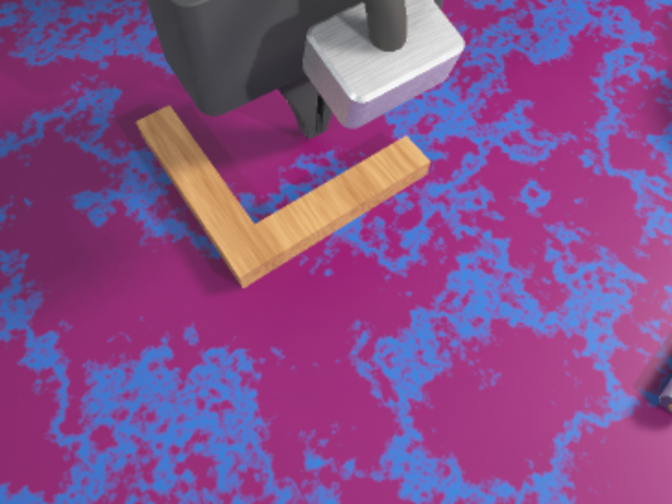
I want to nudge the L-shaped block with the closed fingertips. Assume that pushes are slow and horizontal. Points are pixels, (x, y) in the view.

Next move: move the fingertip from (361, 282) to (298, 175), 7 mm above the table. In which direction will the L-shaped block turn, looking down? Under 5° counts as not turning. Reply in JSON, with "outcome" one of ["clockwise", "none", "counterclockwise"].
{"outcome": "counterclockwise"}
